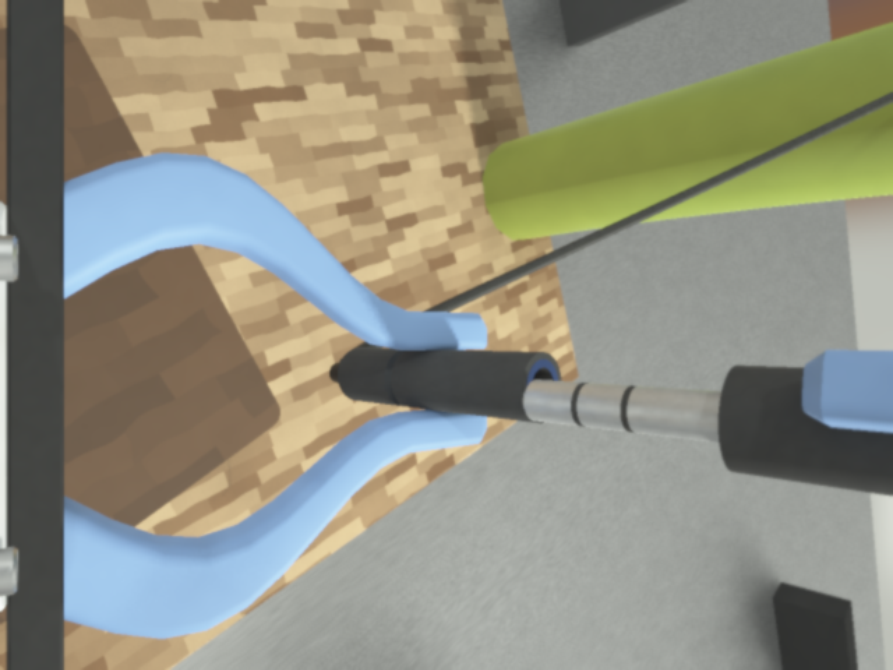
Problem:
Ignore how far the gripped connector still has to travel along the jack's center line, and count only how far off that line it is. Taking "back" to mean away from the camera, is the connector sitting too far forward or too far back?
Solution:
too far forward
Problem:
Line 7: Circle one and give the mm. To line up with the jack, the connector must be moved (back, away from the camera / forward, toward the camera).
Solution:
Back, away from the camera, 5.3 mm
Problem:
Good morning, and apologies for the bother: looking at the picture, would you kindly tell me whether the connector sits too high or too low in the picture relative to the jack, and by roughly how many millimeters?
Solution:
Too low, by 2.1 mm
